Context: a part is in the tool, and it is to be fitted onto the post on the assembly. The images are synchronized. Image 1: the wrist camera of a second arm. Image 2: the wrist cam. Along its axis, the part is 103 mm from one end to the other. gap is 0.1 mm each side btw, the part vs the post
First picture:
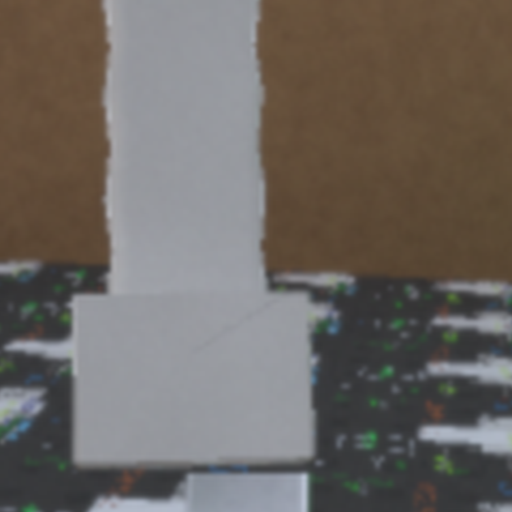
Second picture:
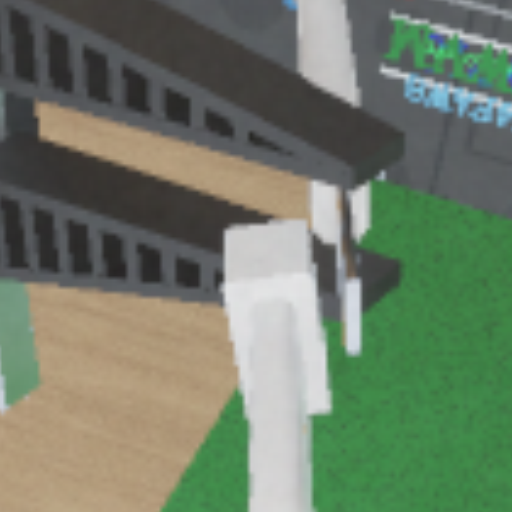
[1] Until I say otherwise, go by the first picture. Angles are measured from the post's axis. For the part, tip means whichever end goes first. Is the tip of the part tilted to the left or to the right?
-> The tip is tilted to the right.

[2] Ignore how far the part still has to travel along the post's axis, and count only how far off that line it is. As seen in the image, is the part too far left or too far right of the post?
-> Too far left

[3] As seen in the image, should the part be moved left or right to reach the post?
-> Right

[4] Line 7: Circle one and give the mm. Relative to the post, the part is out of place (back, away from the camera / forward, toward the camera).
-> Forward, toward the camera, 9.9 mm

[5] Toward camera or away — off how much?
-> 9.9 mm toward the camera.
